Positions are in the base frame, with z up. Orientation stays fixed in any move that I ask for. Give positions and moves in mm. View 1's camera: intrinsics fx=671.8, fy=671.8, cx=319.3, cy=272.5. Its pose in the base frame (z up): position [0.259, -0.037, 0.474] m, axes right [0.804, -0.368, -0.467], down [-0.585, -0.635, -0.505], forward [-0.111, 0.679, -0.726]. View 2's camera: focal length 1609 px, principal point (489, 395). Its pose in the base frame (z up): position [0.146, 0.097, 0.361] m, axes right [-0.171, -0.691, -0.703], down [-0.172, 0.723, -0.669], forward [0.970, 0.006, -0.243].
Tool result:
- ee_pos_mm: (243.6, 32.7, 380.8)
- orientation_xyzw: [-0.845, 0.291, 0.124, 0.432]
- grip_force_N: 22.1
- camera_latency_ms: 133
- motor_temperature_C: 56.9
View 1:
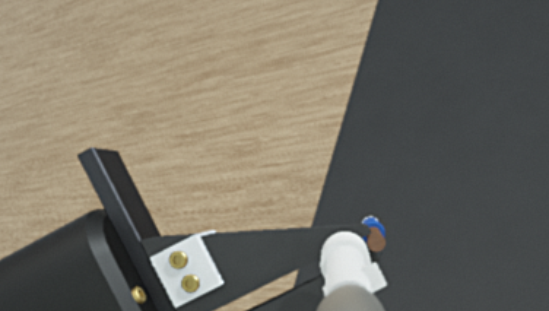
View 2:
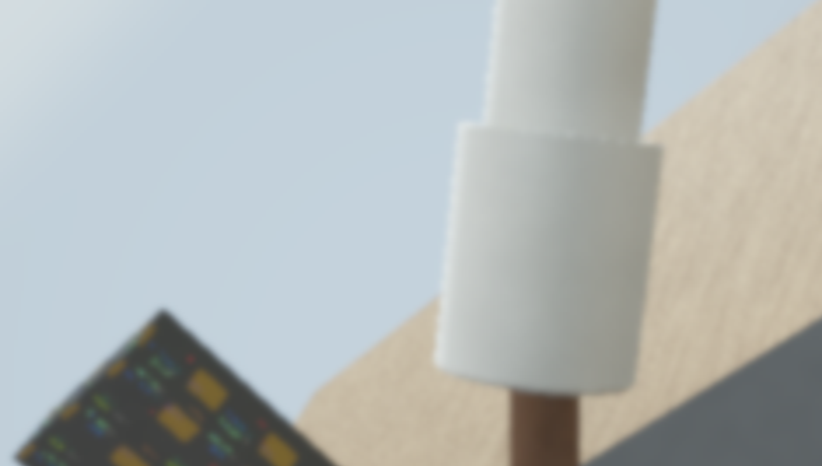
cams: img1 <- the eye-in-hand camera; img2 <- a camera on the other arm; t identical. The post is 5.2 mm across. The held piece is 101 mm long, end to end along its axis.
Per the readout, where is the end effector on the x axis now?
243.6 mm
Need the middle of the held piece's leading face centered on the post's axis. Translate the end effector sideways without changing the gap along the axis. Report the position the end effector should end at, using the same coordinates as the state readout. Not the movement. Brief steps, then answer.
Now at (243.6, 32.7, 380.8)
Move by (9.3, -1.8, -1.8)
x: 243.6 + 9.3 = 252.9
y: 32.7 - 1.8 = 30.9
z: 380.8 - 1.8 = 379.0
So: (252.9, 30.9, 379.0)
